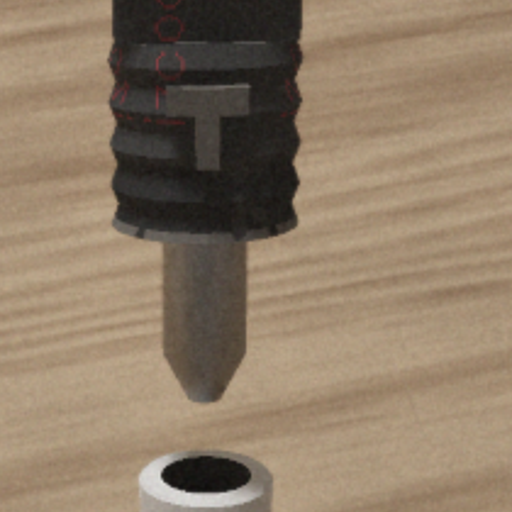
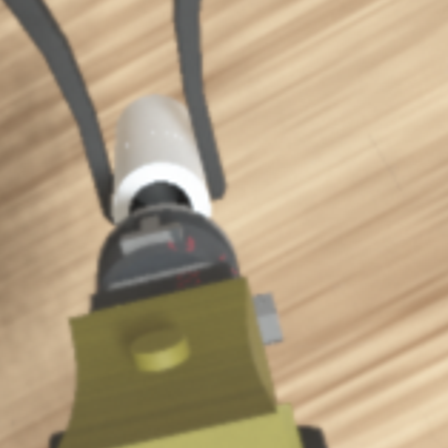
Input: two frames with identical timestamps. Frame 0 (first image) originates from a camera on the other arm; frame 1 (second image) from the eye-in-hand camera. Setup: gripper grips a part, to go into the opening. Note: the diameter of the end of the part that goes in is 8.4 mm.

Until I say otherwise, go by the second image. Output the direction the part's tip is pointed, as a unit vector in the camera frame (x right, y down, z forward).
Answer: [0.06, -0.30, 0.95]
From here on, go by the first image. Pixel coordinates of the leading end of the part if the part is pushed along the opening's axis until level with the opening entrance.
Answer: [204, 474]
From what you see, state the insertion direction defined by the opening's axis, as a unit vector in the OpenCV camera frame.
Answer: [0.02, 0.93, 0.37]
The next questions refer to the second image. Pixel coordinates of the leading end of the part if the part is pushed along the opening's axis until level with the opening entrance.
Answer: [162, 211]
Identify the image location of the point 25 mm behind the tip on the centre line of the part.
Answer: [168, 290]
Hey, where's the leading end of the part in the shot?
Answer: [163, 229]
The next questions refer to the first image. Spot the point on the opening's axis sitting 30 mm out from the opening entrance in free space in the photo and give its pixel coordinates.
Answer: [206, 188]
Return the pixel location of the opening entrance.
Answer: [205, 474]
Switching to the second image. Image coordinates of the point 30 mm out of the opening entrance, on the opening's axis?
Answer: [166, 280]
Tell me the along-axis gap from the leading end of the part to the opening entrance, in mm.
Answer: 8.7
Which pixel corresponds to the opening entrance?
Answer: [161, 211]
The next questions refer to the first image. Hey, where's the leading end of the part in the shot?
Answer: [204, 396]
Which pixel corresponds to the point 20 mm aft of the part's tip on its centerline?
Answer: [204, 202]
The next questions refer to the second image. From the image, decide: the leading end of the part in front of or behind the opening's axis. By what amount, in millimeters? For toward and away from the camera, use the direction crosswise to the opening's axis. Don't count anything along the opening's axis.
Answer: 0.0 mm
